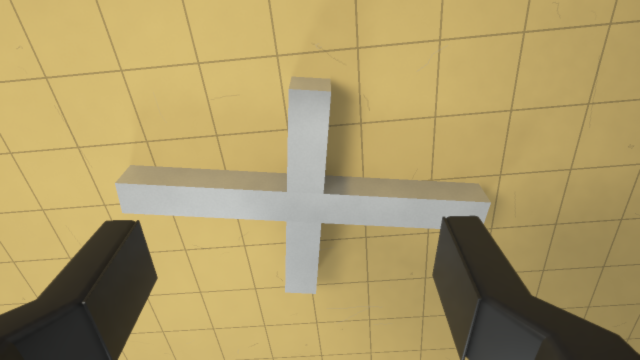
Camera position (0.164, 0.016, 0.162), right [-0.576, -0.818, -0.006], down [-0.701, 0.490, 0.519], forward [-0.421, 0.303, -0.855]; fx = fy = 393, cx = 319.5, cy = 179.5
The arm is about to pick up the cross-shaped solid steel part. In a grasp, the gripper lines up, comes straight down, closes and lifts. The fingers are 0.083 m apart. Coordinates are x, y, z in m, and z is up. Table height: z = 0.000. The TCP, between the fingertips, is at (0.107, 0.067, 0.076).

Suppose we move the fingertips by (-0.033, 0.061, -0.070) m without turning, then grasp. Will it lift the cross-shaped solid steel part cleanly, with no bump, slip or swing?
Yes.
